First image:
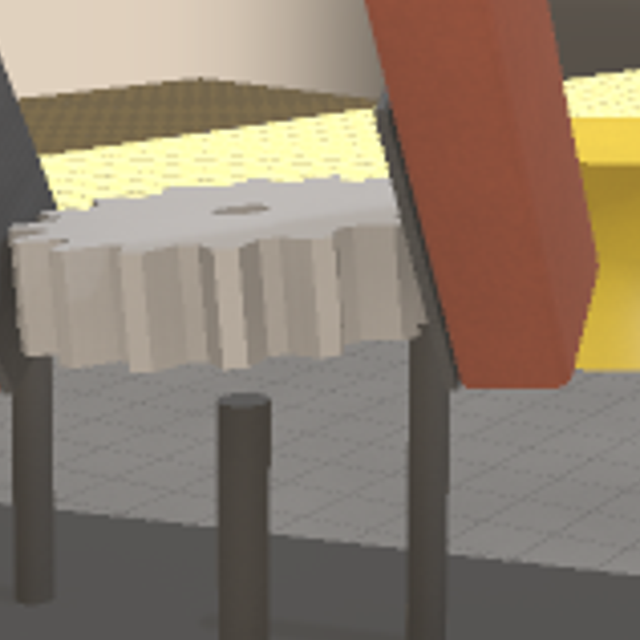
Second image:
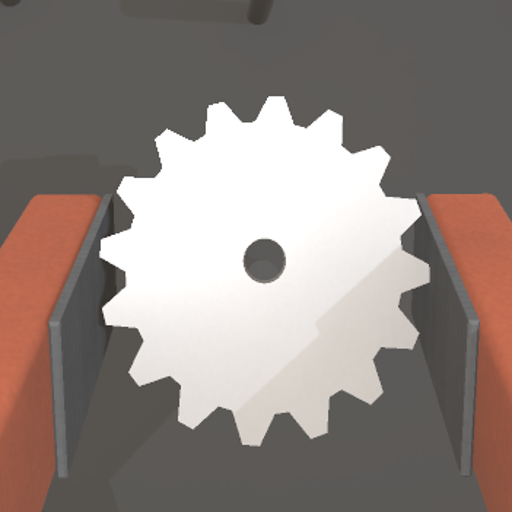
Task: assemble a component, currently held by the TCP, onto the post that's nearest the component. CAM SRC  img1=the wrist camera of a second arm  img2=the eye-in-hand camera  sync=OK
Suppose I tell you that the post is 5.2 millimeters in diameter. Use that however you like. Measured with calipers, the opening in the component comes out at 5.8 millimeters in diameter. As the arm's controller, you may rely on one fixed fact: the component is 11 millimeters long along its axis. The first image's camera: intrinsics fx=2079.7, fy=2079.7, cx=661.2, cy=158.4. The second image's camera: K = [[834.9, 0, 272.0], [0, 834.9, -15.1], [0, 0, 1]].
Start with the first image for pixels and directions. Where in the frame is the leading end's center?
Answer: [250, 317]

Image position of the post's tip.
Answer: [243, 399]

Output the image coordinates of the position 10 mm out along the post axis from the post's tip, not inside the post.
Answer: [243, 301]

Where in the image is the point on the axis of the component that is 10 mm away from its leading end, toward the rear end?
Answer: [241, 219]

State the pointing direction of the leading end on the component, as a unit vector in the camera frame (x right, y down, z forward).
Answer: [0.06, 0.99, 0.14]

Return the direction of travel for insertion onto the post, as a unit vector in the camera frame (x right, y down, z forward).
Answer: [-0.03, 0.99, 0.16]

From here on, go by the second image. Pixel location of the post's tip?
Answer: [262, 277]

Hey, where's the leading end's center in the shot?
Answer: [264, 259]

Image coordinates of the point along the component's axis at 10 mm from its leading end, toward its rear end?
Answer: [264, 260]

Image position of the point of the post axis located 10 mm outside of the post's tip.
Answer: [268, 280]

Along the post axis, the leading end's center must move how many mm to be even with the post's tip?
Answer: 7.7 mm

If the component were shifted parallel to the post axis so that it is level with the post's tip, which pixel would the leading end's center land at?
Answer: [260, 258]

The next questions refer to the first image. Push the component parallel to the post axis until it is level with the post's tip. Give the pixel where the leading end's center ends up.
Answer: [250, 391]

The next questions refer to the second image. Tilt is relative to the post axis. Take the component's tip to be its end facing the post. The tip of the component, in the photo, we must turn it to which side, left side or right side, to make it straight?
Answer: left

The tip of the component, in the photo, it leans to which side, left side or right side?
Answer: right

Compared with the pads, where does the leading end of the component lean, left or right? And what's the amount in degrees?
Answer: 0°

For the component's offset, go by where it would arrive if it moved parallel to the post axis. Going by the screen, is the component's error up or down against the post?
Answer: The error is up on the screen.

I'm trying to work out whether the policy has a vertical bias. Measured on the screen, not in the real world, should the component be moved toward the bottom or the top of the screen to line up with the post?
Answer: Bottom

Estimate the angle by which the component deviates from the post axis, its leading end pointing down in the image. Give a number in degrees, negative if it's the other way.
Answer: 0

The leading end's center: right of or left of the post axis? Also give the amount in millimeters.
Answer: left, 0.4 mm

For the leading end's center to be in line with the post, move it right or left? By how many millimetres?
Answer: right, 0.4 mm
